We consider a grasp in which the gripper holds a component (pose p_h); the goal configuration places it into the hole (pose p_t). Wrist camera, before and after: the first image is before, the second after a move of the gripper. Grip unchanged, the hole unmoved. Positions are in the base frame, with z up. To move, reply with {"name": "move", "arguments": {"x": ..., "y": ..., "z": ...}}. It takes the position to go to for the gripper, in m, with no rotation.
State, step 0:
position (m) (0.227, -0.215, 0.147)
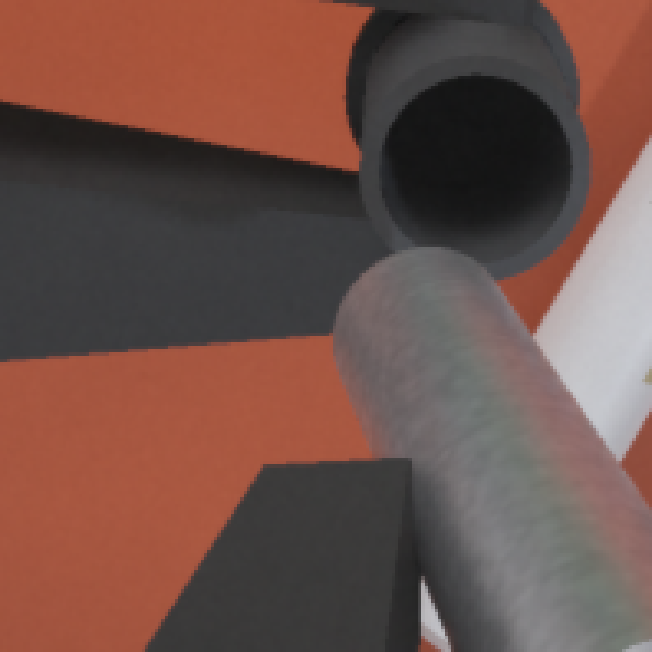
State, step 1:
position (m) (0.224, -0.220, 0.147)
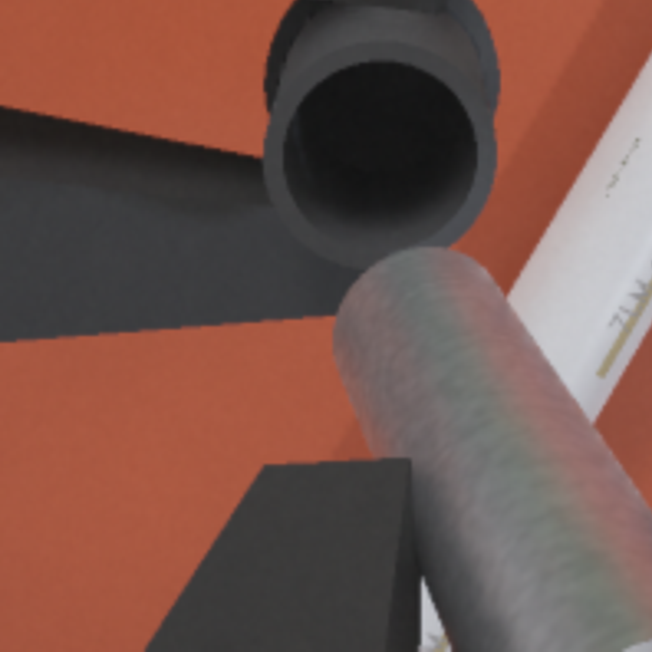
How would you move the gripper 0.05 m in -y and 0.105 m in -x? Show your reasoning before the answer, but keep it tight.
Now at (0.224, -0.220, 0.147)
Move by (-0.105, -0.050, 0.000)
x: 0.224 - 0.105 = 0.119
y: -0.220 - 0.050 = -0.270
z: 0.147 + 0.000 = 0.147
Final answer: {"name": "move", "arguments": {"x": 0.119, "y": -0.270, "z": 0.147}}
